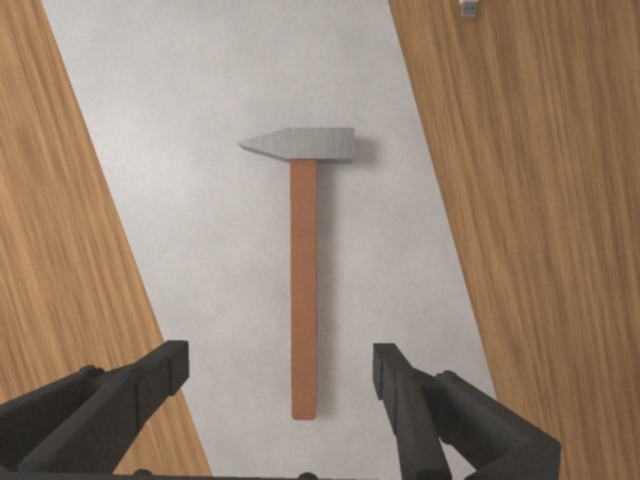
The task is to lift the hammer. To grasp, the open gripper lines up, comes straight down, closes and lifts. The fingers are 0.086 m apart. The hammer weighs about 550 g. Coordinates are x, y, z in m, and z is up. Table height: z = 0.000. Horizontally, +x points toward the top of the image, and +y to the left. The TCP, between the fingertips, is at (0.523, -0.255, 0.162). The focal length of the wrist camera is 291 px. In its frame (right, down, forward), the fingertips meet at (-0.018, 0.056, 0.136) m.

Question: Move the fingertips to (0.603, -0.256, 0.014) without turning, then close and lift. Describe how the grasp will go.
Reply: It's held firmly, and lifts cleanly.

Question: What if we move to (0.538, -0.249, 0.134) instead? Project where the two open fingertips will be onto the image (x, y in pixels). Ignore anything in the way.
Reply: (200, 308) and (353, 310)

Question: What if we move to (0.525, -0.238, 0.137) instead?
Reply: (178, 332) and (333, 334)

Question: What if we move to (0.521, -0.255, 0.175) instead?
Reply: (175, 378) and (377, 381)

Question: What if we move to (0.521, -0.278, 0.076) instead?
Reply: (270, 306) and (383, 307)

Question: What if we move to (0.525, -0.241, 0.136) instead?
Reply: (184, 331) and (339, 333)

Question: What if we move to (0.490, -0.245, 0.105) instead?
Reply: (215, 363) and (342, 365)

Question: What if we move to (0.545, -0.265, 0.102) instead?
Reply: (244, 282) and (373, 284)

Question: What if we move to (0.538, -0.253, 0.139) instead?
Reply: (202, 311) and (361, 313)
